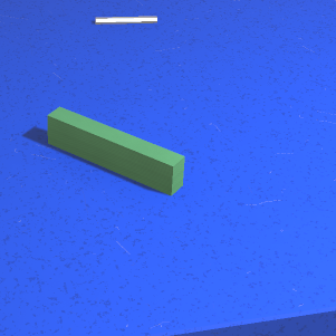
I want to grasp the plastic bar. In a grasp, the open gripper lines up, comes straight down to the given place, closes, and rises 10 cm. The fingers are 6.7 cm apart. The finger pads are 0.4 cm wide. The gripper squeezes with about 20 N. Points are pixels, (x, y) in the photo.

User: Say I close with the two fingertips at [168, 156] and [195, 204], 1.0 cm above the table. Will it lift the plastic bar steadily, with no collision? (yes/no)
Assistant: no
